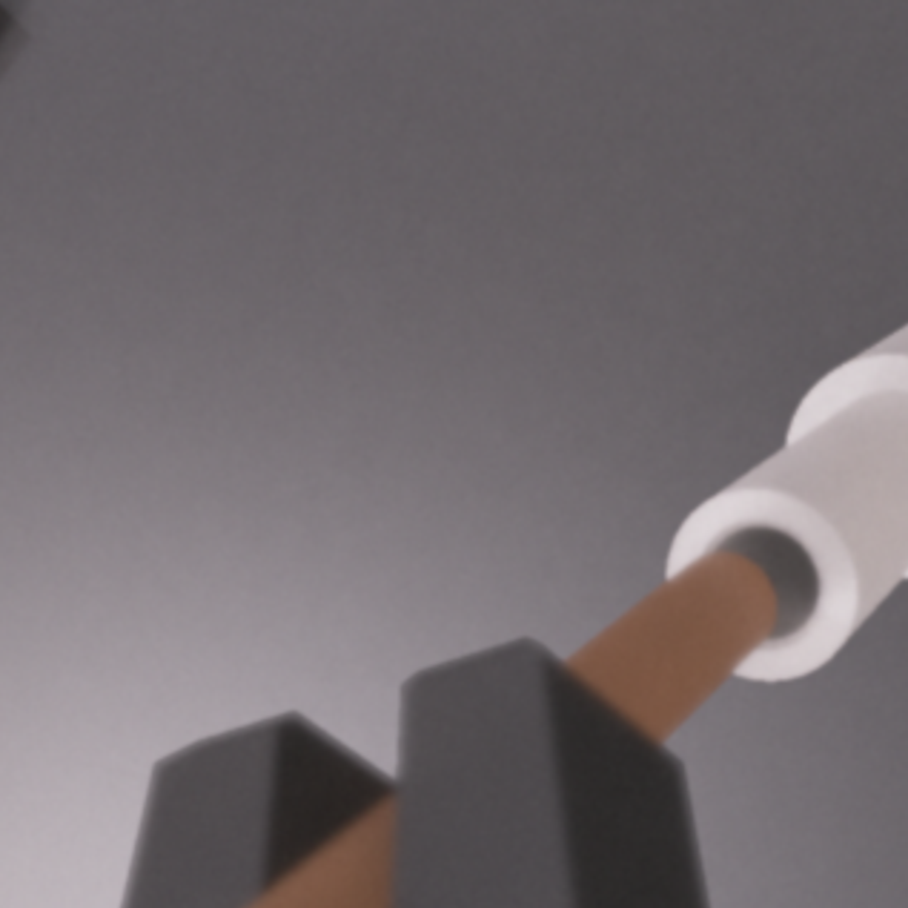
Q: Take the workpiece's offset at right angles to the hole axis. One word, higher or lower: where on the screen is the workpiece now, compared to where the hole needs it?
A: lower

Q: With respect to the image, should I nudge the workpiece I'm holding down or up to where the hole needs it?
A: up

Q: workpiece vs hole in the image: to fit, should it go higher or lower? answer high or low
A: high

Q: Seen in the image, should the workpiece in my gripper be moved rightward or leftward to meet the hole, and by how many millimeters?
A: Rightward, 2 mm

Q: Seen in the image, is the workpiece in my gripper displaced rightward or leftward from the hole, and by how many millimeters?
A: Leftward, 2 mm
